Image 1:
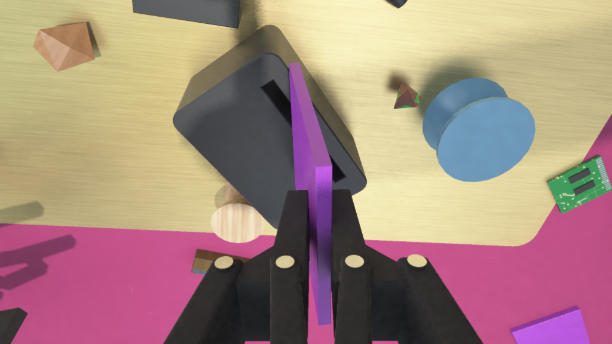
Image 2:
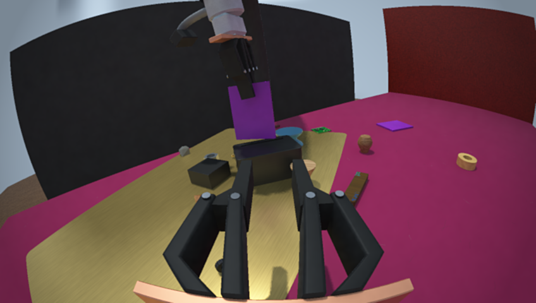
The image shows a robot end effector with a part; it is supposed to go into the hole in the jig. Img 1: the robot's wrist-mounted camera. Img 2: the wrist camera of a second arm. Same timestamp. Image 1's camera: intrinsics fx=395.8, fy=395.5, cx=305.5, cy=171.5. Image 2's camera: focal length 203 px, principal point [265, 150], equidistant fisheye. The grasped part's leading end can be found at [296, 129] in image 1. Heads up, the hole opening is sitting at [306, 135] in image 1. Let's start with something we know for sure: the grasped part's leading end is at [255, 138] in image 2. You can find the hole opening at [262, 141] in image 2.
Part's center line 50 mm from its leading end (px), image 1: [309, 189]
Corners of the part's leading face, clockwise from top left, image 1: [288, 62], [298, 62], [303, 184], [295, 185]
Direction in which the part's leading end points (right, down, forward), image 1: [-0.12, -0.54, 0.83]
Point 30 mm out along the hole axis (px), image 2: [259, 123]
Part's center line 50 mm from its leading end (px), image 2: [251, 107]
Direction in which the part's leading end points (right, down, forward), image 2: [0.13, 0.94, 0.32]
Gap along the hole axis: 7.2 mm
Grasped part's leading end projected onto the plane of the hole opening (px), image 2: [256, 143]
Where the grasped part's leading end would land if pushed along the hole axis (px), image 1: [296, 122]
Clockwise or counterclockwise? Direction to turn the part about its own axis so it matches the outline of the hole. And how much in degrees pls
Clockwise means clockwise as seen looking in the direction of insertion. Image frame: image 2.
Counterclockwise, 31°
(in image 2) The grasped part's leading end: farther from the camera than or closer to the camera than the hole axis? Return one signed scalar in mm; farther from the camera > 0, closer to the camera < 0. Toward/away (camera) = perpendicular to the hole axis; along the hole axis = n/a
-1.8
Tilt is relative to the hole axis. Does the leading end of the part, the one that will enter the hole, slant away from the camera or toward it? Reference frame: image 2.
toward
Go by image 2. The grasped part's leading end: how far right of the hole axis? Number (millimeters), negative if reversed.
-9.3
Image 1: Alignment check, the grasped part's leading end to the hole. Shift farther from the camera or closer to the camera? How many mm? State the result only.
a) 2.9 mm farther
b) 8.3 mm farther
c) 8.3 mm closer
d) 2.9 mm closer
b
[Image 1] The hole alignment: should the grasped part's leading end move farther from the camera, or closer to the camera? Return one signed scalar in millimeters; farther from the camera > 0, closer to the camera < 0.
+8.3
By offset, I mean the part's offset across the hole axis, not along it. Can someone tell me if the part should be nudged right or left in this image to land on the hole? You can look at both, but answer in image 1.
It should be nudged right.
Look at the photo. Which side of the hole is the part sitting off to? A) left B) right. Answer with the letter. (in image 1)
A
